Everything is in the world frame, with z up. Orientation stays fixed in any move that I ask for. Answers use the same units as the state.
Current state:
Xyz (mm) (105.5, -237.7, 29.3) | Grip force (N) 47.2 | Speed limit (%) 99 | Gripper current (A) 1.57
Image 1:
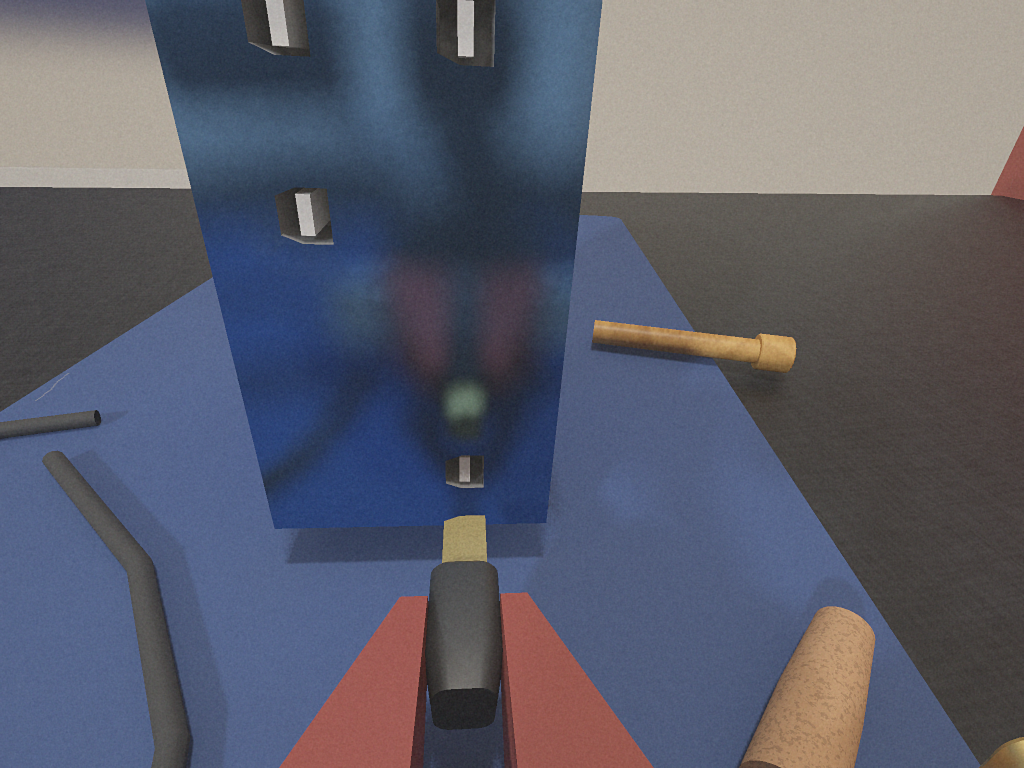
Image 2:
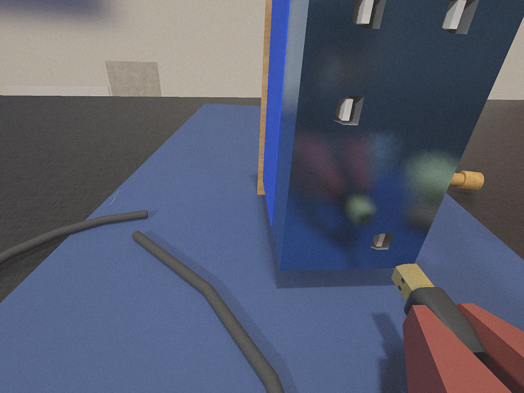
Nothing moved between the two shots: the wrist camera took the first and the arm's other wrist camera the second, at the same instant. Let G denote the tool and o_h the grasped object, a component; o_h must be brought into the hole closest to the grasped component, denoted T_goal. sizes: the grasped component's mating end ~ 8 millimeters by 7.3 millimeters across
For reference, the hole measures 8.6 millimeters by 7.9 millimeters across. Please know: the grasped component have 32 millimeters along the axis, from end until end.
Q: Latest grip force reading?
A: 47.2 N
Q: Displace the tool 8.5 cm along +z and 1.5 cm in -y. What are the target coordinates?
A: (105.5, -252.7, 114.3)
